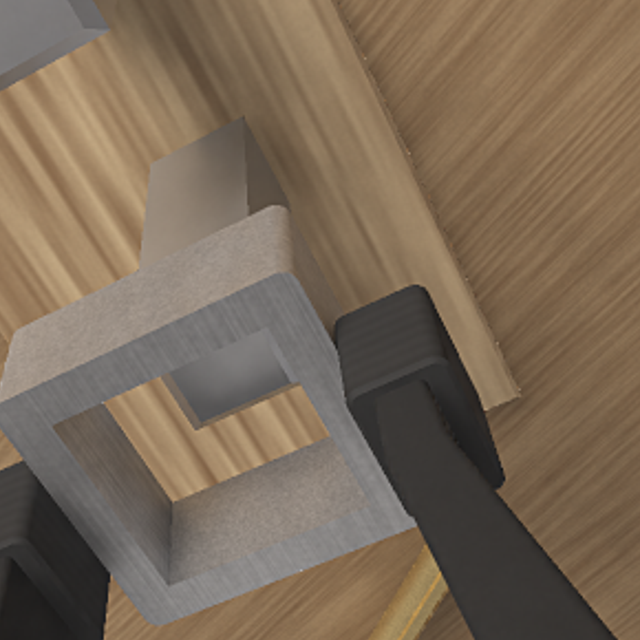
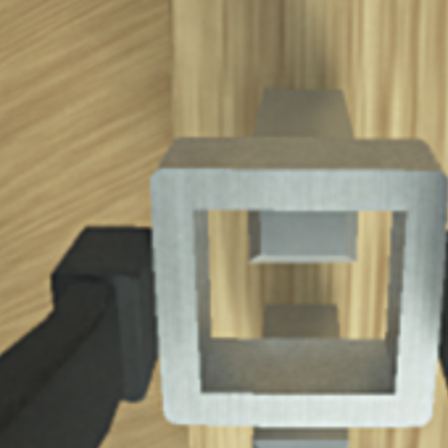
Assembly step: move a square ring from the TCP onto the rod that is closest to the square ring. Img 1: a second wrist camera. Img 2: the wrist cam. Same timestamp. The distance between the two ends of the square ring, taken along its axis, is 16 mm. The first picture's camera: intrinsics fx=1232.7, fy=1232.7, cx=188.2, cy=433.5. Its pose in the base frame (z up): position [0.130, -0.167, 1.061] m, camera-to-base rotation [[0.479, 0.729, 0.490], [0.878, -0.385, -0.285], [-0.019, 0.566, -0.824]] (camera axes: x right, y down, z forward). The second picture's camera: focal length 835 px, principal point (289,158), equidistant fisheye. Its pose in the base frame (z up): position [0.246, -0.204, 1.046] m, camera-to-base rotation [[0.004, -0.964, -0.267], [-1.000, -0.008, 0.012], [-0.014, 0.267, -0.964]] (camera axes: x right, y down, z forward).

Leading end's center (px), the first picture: (214,387)
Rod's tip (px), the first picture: (222,364)
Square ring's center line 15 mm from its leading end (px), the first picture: (214,459)
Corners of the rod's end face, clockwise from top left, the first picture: (151,346), (244,303), (291,383), (201,422)
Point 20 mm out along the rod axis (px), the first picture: (222,454)
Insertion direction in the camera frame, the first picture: [0.02, -0.57, 0.82]
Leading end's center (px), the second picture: (299,259)
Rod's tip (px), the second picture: (303,215)
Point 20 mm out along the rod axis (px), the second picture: (303,265)
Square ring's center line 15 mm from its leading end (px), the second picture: (299,303)
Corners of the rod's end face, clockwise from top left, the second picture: (259,173), (347,174), (345,255), (260,254)
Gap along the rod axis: 10.2 mm
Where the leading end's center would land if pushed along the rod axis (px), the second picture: (299,234)
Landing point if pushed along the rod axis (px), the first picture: (214,344)
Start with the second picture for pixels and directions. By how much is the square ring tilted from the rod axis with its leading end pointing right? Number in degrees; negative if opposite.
0.0
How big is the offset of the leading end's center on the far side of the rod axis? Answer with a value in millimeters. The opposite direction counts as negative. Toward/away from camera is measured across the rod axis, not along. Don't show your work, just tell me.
3.1
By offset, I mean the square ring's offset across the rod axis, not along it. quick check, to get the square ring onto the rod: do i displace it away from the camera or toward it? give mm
toward the camera, 3.1 mm
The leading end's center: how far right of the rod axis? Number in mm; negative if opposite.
-0.6
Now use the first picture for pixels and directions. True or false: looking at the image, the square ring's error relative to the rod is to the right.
False
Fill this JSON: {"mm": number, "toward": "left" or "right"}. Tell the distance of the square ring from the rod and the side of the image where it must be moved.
{"mm": 1.0, "toward": "right"}
